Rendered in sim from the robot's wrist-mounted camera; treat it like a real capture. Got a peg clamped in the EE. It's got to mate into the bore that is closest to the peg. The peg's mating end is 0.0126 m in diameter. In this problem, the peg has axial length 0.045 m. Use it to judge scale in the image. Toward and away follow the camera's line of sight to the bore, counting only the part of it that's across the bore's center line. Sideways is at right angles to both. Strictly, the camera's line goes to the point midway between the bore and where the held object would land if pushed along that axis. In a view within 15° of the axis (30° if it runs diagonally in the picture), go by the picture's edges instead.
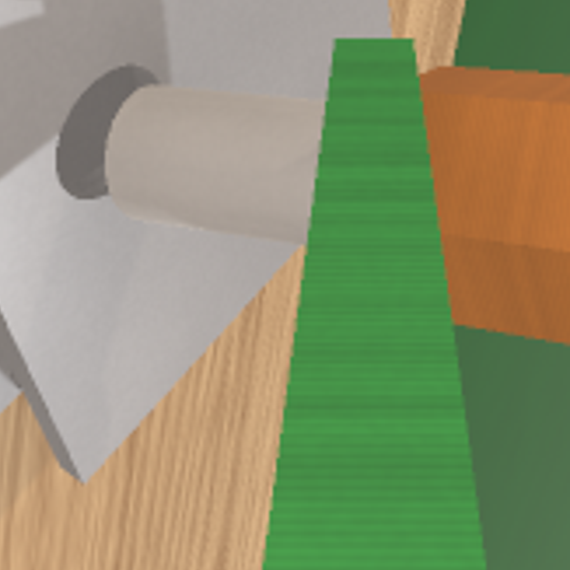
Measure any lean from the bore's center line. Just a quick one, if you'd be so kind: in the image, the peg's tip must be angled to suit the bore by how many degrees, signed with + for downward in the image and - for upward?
-17°
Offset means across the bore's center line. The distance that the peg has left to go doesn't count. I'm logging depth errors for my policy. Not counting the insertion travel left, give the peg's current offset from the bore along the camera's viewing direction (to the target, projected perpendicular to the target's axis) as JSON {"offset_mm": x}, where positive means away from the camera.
{"offset_mm": 3}
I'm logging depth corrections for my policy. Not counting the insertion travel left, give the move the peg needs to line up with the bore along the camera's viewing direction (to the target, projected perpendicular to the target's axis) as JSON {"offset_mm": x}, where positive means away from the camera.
{"offset_mm": -3}
